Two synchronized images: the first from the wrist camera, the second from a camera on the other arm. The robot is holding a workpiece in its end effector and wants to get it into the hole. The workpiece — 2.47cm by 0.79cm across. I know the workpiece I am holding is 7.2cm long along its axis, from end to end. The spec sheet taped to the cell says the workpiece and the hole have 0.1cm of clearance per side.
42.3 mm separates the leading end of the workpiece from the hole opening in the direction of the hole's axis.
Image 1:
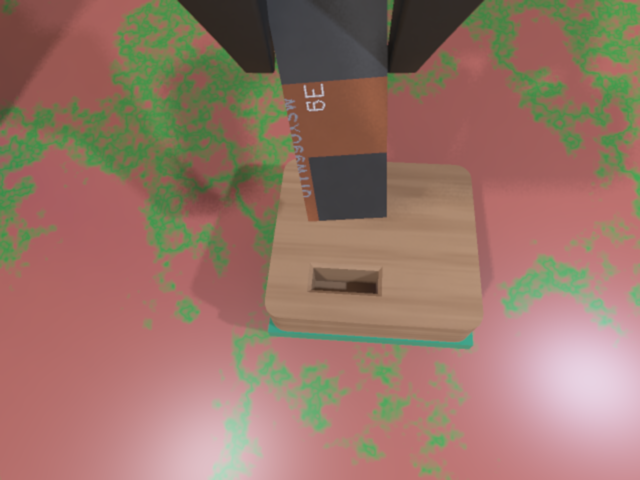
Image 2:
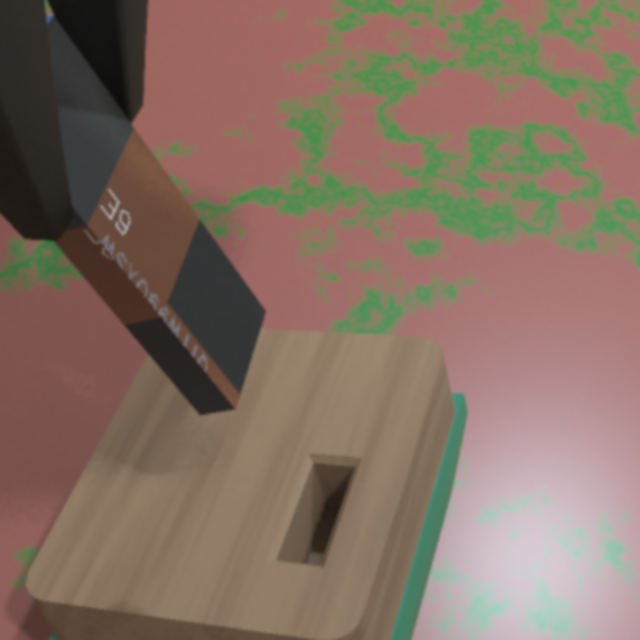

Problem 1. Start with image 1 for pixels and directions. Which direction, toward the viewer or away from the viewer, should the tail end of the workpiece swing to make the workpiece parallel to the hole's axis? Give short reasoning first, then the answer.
If it were straight, the workpiece would be seen about 30° from end-on
It's seen about 44° from end-on
Its tail end leans 44 - 30 = 14° away from the viewer, so its tip points toward the viewer
Answer: Toward
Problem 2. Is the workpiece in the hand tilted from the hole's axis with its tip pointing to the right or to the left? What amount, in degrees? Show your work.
Tip at [347, 211]
50 mm back along its center line: [333, 63]
If it were straight, that would be at [349, 96]
The difference has a component of 16.8 px to the left
At about 4.43 px/mm, that's 16.8 / 4.43 = 3.8 mm
Its tail end leans asin(3.8 / 50) = 4° that way, so its tip points to the right
Answer: Right, 4°
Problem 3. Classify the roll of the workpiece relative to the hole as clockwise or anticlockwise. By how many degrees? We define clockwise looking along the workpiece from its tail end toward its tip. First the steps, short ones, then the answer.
Across its tip, its midline runs from [310, 213] to [384, 209]
Matched to the hole, that would run from [311, 211] to [384, 211]
So it's rolled about 4° anticlockwise
Answer: Anticlockwise, 4°
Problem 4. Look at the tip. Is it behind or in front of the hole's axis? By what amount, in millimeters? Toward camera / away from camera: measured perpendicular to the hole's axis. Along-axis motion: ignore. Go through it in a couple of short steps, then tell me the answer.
Image 1: tip at [347, 211], hole at [345, 279]
Image 2: tip at [235, 363], hole at [315, 507]
Let g be the gap along the axis, d the offset away from image 1's camera, and s the offset to the right in image 1
s ≈ 0.5 mm
In image 1 it looks 21.5 mm out along the axis: 0.36 g + 0.93 d = 21.5
In image 2 it looks 30.7 mm out along the axis: 0.66 g + 0.37 d + 0.66 s = 30.7
Solving: g = 42.2 mm, d = 6.8 mm
Answer: Behind, 6.8 mm
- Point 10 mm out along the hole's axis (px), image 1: [345, 269]
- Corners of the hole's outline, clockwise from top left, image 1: [313, 265], [378, 269], [378, 292], [310, 288]
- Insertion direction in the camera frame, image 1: [0.03, 0.46, 0.89]
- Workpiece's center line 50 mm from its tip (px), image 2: [85, 170]
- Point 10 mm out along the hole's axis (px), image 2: [304, 477]
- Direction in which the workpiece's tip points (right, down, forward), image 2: [0.44, 0.65, 0.61]
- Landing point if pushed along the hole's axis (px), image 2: [286, 504]
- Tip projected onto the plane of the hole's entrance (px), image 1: [346, 264]
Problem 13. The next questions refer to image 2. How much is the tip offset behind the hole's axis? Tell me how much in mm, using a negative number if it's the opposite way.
3.8
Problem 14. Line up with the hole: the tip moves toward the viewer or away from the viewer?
Toward
